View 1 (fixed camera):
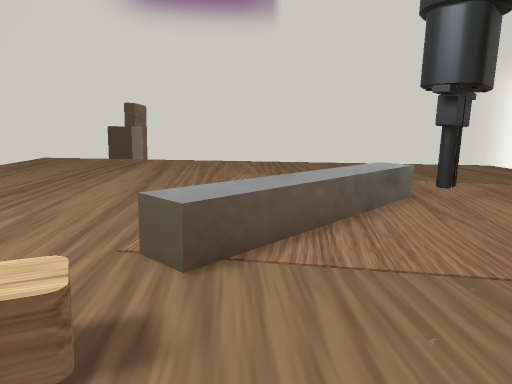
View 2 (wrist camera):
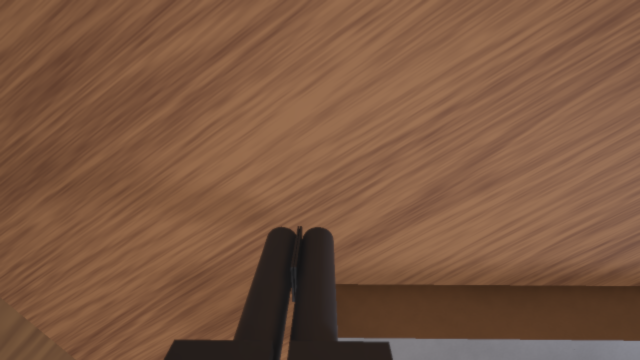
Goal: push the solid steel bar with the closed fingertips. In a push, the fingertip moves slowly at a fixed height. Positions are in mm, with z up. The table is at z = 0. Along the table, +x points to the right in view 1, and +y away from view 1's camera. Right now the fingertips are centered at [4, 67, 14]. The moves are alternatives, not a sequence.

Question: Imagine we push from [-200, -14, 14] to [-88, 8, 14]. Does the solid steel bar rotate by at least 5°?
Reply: No

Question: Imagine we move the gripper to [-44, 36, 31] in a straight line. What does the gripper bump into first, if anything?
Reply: Nothing

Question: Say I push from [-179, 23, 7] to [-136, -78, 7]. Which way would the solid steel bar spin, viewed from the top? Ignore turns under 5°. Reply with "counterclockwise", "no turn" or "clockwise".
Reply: counterclockwise

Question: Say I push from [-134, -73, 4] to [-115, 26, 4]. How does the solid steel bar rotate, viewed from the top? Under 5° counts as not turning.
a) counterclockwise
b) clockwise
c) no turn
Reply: c
